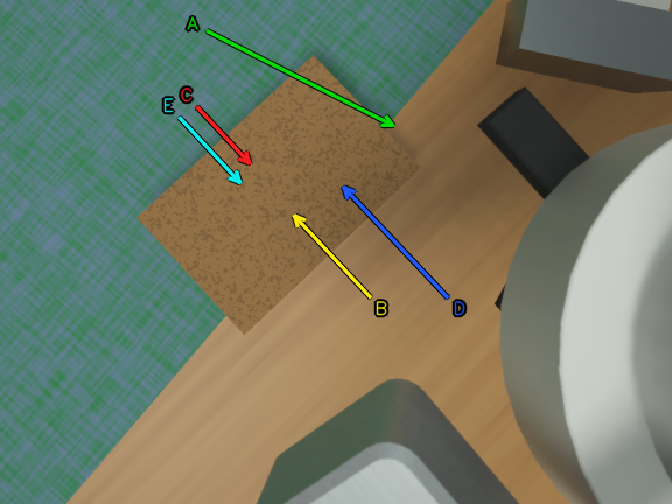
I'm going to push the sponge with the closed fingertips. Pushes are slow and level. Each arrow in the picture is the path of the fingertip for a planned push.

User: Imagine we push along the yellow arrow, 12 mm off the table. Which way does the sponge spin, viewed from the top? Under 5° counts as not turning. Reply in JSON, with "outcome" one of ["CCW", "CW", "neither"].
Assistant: {"outcome": "neither"}
